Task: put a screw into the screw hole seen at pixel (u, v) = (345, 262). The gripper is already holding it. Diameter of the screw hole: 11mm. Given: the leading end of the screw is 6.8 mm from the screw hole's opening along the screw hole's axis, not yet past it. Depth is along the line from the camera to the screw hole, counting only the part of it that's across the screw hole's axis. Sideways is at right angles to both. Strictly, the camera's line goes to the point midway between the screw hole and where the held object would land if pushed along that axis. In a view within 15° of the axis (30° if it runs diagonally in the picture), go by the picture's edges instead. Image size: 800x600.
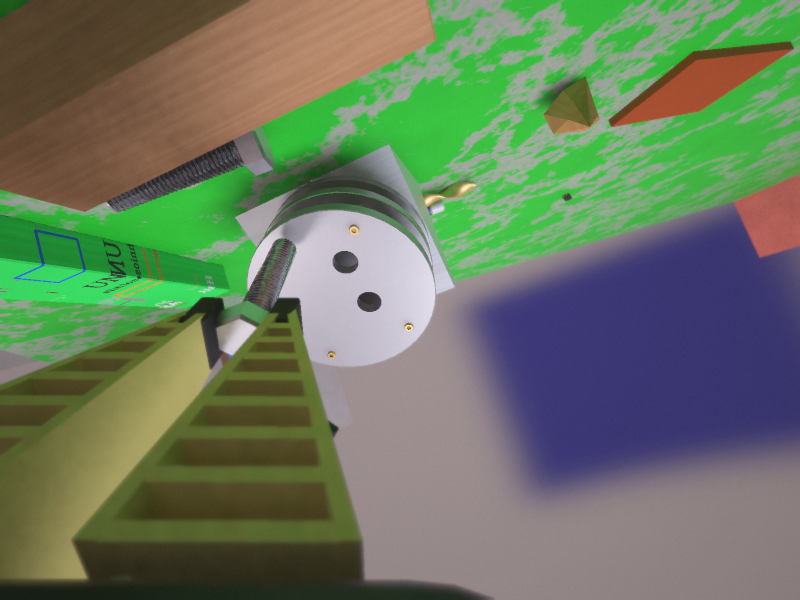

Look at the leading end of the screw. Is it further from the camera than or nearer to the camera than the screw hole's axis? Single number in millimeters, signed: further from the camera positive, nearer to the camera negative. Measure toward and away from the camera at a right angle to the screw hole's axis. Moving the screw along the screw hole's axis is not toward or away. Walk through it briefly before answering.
Tip at x=284, y=248, screw hole at x=345, y=262
Gap along the axis ≈ 6.8 mm
Pushed straight in, it lands at x=288, y=240
Its miss has a component of 2.4 px nearer to the camera
Scale that way ≈ 2.11 px/mm
Offset = 2.4 / 2.11 = 1.1 mm
Answer: -1.1

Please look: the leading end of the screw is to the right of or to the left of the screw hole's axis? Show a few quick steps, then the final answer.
Tip at x=284, y=248, screw hole at x=345, y=262
Gap along the axis ≈ 6.8 mm
Pushed straight in, it lands at x=288, y=240
Its miss has a component of 61.2 px to the left
Scale that way ≈ 2.48 px/mm
Offset = 61.2 / 2.48 = 24.7 mm
Answer: Left
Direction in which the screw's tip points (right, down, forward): [0.00, -0.55, 0.83]
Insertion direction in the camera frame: [0.00, -0.55, 0.83]
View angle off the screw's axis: 31 degrees
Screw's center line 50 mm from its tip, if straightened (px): x=248, y=327
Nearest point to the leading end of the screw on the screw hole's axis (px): x=343, y=270
